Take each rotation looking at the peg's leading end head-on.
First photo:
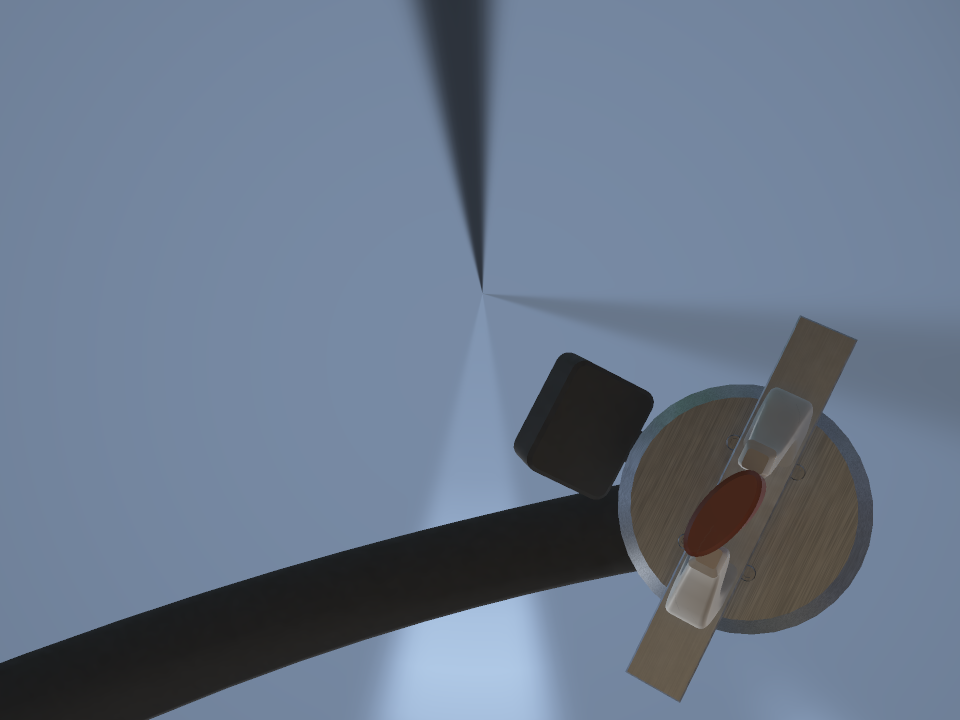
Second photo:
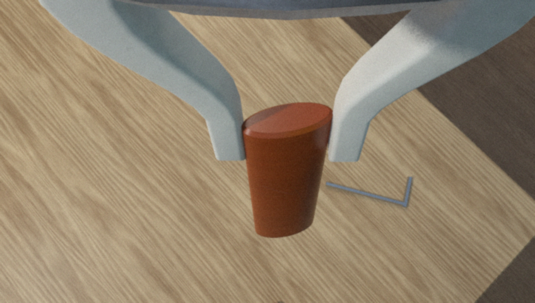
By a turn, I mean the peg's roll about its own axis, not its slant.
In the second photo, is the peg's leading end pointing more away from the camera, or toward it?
away
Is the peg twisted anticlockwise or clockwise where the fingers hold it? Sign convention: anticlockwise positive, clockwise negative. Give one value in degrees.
-14
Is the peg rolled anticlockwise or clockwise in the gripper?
clockwise
